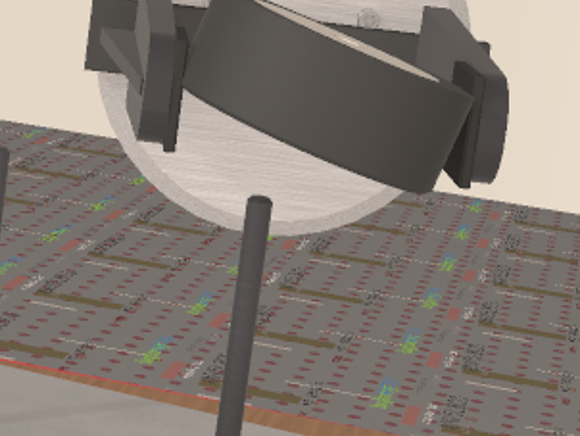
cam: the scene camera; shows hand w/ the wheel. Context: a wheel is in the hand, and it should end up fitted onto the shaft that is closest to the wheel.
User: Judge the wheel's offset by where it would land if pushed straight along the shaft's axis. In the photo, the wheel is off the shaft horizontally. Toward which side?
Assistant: The right side
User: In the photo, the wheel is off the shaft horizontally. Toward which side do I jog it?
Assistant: The left side
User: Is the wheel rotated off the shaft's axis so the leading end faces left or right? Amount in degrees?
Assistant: 16 degrees left
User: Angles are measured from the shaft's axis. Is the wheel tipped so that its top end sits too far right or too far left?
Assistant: right
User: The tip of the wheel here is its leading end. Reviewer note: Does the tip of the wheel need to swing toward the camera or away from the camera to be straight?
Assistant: The tip needs to swing 3° away from the camera.
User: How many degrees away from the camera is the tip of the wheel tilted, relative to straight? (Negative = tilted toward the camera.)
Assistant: -3°
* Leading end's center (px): (302, 136)
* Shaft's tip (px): (260, 196)
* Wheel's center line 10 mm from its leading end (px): (325, 86)
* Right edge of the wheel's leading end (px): (430, 193)
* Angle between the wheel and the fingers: 89 degrees
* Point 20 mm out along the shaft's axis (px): (275, 89)
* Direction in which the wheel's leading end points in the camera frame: [-0.40, 0.91, 0.12]
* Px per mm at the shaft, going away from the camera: 1.0
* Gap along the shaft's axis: 13 mm
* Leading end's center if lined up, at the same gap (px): (269, 129)
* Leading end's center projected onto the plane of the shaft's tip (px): (292, 204)
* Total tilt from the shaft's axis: 17 degrees
